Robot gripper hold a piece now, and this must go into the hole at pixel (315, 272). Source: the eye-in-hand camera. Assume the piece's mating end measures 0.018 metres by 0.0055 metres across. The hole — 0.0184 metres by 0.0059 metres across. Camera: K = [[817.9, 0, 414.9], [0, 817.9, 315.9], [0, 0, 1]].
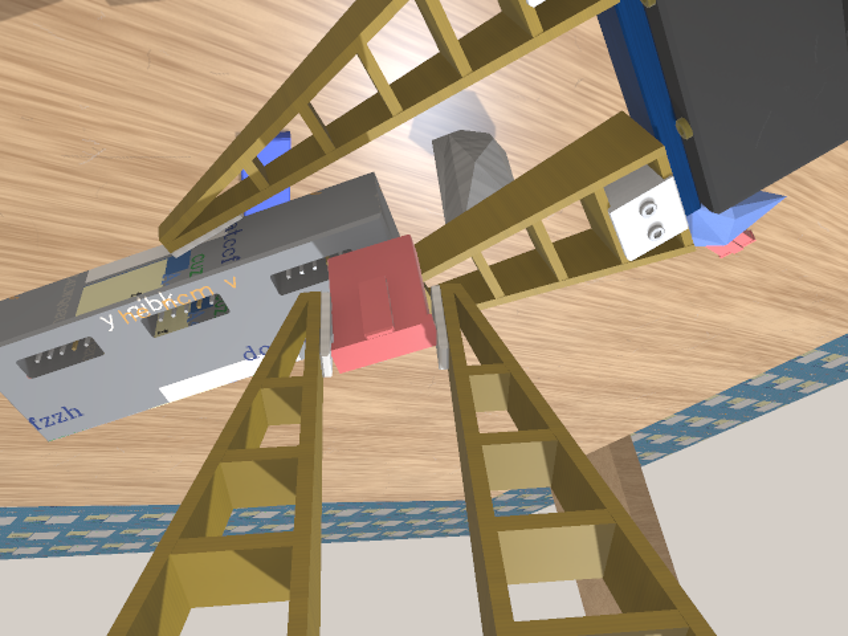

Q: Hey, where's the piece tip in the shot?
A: (372, 255)
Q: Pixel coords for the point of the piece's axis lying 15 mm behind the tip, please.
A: (378, 300)
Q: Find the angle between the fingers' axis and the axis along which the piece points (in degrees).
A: 3.3
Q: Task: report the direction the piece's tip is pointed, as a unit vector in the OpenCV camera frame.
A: [-0.12, -0.64, 0.76]
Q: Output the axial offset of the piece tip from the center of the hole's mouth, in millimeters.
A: 1.6
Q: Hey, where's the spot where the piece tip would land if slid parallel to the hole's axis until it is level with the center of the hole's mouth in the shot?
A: (371, 251)
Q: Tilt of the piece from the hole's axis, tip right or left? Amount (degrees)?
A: 0.0°
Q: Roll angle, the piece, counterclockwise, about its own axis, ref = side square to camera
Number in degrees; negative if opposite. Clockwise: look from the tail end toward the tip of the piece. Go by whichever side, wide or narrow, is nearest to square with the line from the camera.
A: 10.9
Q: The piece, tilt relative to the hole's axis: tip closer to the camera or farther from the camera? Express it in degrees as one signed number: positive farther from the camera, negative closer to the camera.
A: 0.0
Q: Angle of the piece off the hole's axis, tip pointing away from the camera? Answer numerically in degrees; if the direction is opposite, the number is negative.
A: 0.0
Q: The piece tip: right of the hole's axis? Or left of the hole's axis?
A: Right
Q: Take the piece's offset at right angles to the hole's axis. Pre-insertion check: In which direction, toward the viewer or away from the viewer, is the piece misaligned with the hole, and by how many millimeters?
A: Toward the viewer, 4.1 mm
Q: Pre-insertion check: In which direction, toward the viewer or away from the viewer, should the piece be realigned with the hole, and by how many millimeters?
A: Away from the viewer, 4.1 mm
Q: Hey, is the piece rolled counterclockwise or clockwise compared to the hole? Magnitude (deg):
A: 1.8° clockwise
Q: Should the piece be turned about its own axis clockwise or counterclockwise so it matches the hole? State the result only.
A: Counterclockwise
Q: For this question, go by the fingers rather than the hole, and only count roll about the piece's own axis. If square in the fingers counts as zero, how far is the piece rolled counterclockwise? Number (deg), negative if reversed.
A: 14.5
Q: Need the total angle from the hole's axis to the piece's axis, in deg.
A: 0.0
